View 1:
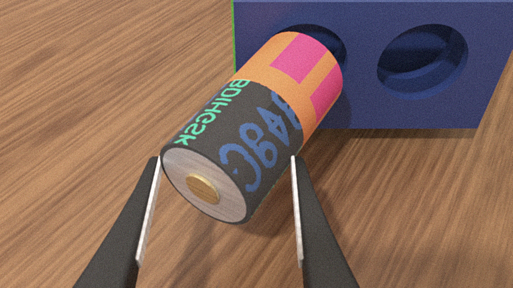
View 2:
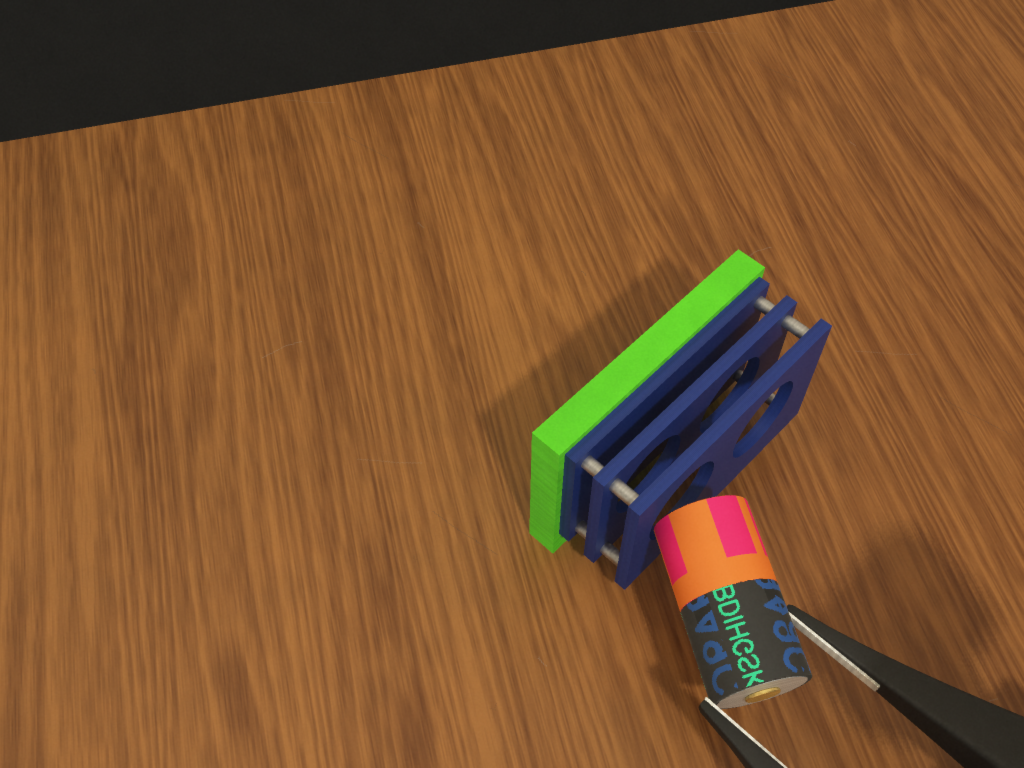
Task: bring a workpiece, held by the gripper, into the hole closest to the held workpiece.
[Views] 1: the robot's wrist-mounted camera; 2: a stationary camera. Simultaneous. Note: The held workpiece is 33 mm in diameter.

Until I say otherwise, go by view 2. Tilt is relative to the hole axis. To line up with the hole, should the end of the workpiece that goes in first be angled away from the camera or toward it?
toward
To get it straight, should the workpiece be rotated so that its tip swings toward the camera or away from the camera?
Toward the camera
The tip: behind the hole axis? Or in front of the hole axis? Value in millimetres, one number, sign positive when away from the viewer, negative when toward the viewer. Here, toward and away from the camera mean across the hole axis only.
-3
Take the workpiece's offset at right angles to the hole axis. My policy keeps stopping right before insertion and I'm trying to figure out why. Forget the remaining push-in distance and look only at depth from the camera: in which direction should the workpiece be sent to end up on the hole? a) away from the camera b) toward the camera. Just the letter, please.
a
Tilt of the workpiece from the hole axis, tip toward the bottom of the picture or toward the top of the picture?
Up
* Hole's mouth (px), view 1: (303, 64)
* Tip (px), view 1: (301, 71)
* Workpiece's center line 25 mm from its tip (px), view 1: (266, 112)
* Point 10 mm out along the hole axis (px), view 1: (305, 79)
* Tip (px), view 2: (700, 516)
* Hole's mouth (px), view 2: (682, 500)
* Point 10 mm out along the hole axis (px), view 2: (704, 519)
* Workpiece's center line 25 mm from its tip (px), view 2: (724, 585)
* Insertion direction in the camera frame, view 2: [-0.72, -0.58, 0.39]
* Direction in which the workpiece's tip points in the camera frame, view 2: [-0.24, -0.85, 0.46]
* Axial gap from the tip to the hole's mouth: 9 mm
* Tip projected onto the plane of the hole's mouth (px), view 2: (680, 500)
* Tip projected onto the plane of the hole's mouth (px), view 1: (299, 58)
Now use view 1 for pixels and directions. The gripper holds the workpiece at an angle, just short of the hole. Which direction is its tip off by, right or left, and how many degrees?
Right, 32 degrees
